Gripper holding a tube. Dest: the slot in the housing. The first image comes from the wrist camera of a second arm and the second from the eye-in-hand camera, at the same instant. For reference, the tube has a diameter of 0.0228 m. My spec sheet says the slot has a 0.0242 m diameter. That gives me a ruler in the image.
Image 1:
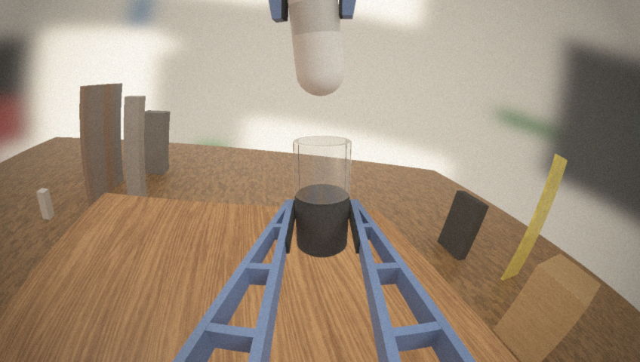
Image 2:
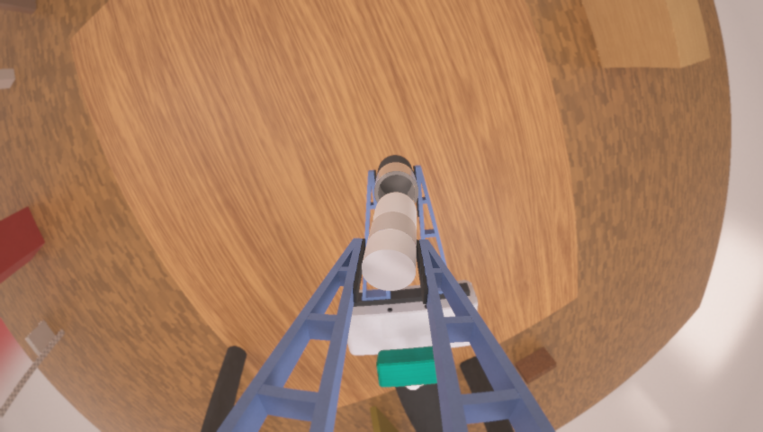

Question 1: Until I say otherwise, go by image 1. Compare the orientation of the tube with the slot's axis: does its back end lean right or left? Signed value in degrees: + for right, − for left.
-5.2
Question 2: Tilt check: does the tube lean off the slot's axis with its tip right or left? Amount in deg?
right, 5.2 degrees
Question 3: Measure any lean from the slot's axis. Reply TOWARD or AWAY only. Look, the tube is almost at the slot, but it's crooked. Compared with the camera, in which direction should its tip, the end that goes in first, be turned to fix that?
TOWARD
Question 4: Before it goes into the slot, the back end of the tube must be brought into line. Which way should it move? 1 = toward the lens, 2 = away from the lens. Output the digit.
2
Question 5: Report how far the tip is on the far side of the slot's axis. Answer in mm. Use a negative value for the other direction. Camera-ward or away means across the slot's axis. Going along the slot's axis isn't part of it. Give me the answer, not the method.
+0.5
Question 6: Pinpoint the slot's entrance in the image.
(322, 140)
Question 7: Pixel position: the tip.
(322, 95)
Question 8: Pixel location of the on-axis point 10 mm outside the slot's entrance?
(322, 120)
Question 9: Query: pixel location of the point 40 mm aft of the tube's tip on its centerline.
(314, 13)
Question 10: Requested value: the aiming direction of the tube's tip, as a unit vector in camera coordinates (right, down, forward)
[0.09, 0.88, 0.47]
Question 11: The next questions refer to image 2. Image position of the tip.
(397, 203)
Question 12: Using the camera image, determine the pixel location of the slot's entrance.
(396, 192)
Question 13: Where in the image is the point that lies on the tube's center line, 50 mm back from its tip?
(390, 257)
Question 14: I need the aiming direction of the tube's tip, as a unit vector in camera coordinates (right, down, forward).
[0.10, -0.51, 0.85]
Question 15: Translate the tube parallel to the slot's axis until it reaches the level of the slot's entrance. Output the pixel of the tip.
(396, 191)
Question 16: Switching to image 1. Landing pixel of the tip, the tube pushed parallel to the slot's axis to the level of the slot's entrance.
(322, 140)
